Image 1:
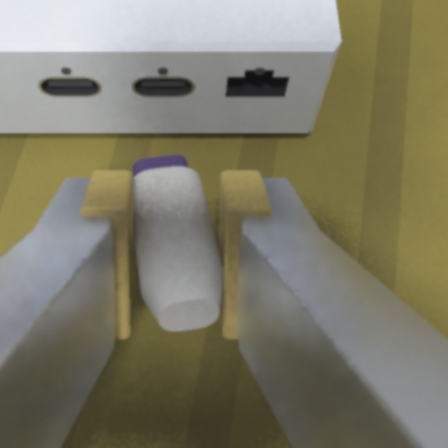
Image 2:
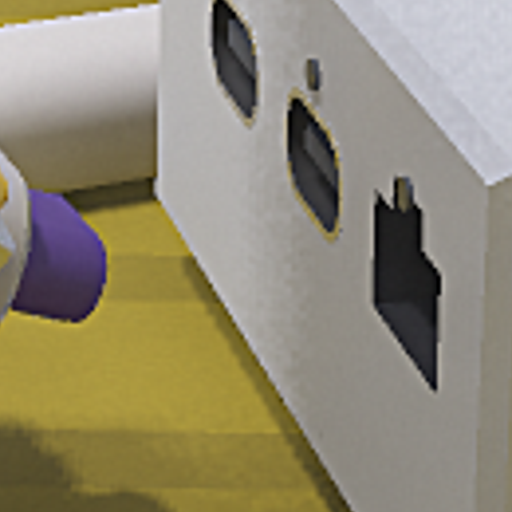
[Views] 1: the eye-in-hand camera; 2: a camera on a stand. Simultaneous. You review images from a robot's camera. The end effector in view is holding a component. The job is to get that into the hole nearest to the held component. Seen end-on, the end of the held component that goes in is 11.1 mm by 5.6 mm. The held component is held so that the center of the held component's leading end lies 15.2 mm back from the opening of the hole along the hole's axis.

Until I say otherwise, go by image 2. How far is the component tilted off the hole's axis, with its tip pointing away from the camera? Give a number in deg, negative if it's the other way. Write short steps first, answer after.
If it were straight, the component would be seen about 78° from end-on
It's seen about 63° from end-on
Its back end leans 78 - 63 = 15° closer to the camera, so its tip points farther from the camera
=> 15
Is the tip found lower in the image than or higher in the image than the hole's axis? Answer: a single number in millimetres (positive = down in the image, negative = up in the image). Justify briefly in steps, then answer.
Tip at [70, 258], hole at [313, 163]
Gap along the axis ≈ 15.2 mm
Pushed straight in, it lands at [307, 241]
Its miss has a component of 77.1 px down in the image
Scale that way ≈ 16.22 px/mm
Offset = 77.1 / 16.22 = 4.8 mm
=> 4.8
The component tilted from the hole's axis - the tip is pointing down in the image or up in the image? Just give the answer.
down
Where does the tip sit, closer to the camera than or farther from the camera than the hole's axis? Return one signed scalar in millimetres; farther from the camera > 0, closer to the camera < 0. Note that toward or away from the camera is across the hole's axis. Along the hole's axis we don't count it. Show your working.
Image 2: tip at [70, 258], hole at [313, 163]
Image 1: tip at [159, 165], hole at [163, 87]
Let g be the gap along the axis, d the offset away from image 2's camera, and s the offset downward in image 2
s ≈ 4.8 mm
In image 2 it looks 15.4 mm out along the axis: 0.96 g + 0.27 d = 15.4
In image 1 it looks -0.5 mm across the axis (right is positive): -0.91 d + 0.42 s = -0.5
Solving: g = 15.3 mm, d = 2.8 mm
=> 2.8
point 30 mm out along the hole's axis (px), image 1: [161, 223]
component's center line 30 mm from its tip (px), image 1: [183, 286]
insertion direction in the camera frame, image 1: [0.00, -0.87, 0.49]
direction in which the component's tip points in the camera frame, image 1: [-0.15, -0.65, 0.74]
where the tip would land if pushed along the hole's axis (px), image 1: [160, 101]
